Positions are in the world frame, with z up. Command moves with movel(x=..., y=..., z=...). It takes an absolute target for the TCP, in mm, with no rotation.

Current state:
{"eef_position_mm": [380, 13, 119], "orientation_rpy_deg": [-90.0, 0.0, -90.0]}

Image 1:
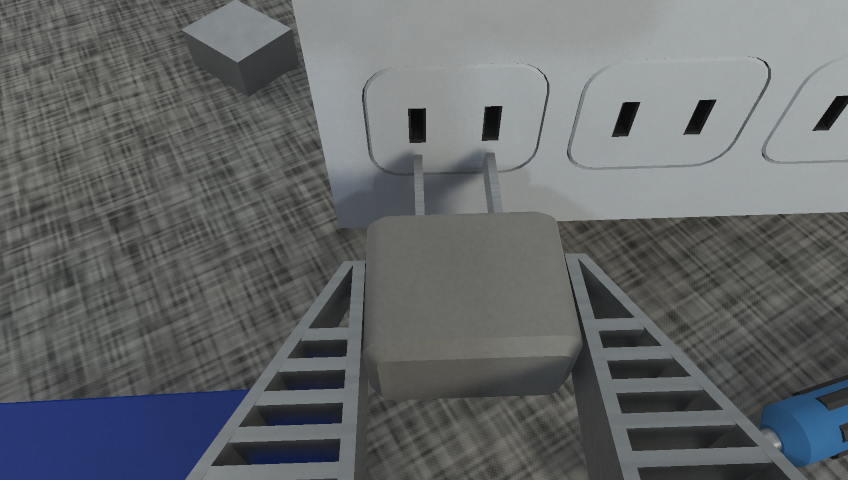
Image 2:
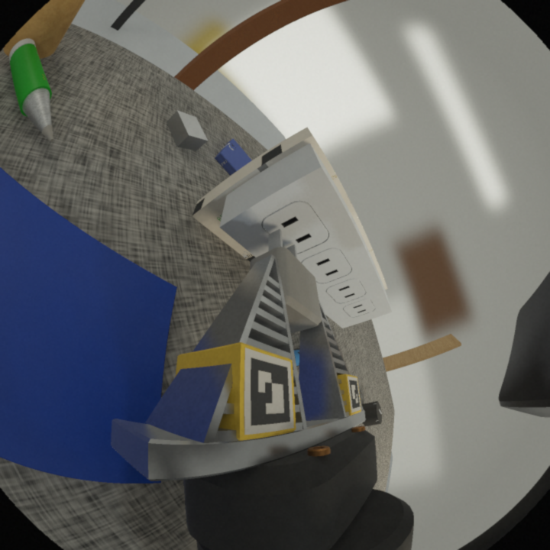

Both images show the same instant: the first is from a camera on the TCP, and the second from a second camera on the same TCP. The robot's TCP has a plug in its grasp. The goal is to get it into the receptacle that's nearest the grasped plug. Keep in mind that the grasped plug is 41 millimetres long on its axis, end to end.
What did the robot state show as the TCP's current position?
[380, 13, 119]
